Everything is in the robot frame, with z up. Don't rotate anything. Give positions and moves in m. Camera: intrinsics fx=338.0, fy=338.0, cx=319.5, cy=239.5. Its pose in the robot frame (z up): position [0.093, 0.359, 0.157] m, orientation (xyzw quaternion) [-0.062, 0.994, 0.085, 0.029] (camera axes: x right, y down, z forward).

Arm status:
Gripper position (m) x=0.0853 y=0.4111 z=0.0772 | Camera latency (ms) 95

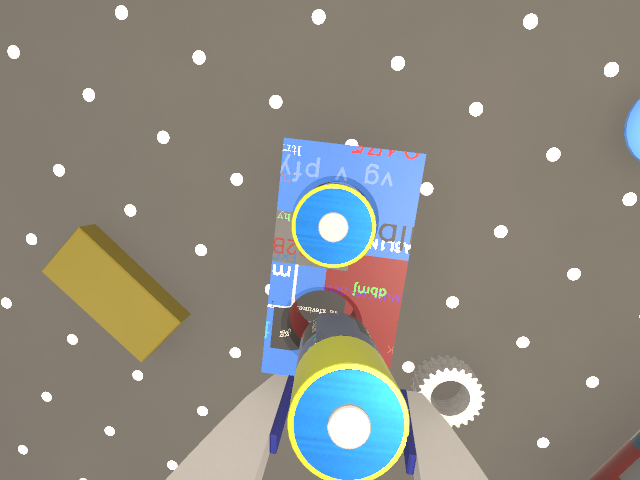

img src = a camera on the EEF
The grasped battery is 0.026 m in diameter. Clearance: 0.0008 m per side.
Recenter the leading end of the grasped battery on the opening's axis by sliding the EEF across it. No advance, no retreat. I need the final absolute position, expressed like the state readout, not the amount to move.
x=0.0916 y=0.4077 z=0.0772
